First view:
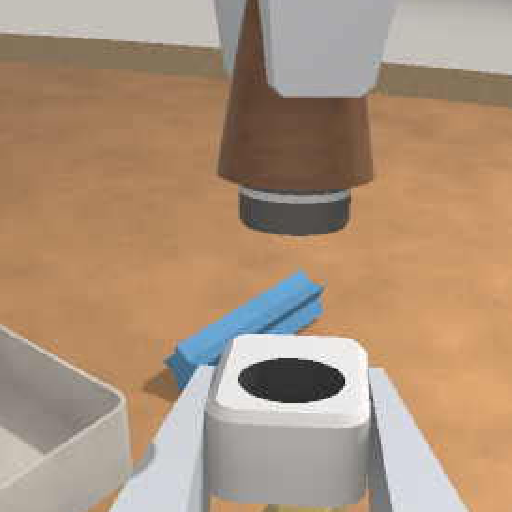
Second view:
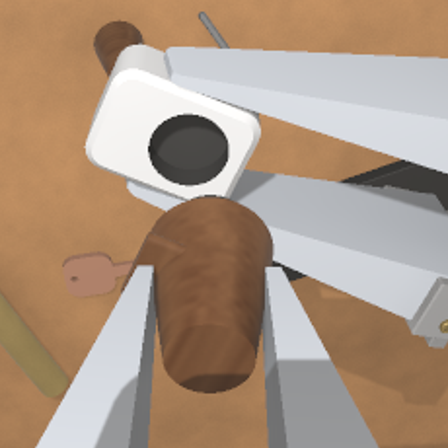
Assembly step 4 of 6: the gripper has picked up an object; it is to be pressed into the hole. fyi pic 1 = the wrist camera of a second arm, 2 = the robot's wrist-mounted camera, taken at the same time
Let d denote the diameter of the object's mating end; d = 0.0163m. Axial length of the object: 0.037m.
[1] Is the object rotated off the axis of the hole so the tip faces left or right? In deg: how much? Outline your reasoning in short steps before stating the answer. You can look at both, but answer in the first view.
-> Tip at (294, 222)
10 mm back along its center line: (296, 155)
If it were straight, that would be at (296, 155)
The difference has a component of 0.0 px right
At about 6.9 px/mm, that's 0.0 / 6.9 = 0.0 mm
Its back end leans asin(0.0 / 10) = 0° that way
Answer: 0 degrees

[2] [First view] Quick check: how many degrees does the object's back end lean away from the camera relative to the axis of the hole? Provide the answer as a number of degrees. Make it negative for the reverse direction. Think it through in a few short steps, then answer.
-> Tip at (294, 222)
10 mm back along its center line: (296, 155)
If it were straight, that would be at (296, 155)
The difference has a component of 0.0 px farther from the camera
At about 1.2 px/mm, that's 0.0 / 1.2 = 0.0 mm
Its back end leans asin(0.0 / 10) = 0° that way
Answer: 0

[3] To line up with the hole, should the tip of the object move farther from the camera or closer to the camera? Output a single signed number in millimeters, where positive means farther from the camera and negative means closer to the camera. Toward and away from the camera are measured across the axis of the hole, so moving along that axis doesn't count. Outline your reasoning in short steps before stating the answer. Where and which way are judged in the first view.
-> The first view: tip at (294, 222), hole at (291, 379)
The second view: tip at (210, 229), hole at (188, 150)
Let g be the gap along the axis, d the offset away from the first view's camera, and s the offset to the right in the first view
s ≈ -0.3 mm
In the first view it looks 23.1 mm out along the axis: 0.91 g + 0.42 d = 23.1
In the second view it looks 4.9 mm across the axis (right is positive): -0.95 d + 0.3 s = 4.9
Solving: g = 27.8 mm, d = -5.3 mm
Answer: 5.3
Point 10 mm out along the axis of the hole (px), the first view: (293, 322)
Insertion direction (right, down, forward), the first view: [-0.04, 0.98, 0.18]
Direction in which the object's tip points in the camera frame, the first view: [-0.04, 0.98, 0.18]
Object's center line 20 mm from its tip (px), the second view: (209, 293)
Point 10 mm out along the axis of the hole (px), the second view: (187, 173)
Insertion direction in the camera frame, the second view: [-0.02, -0.38, 0.93]
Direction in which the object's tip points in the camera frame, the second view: [-0.02, -0.38, 0.93]
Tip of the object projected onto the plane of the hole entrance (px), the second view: (211, 159)
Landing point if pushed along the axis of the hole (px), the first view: (289, 393)
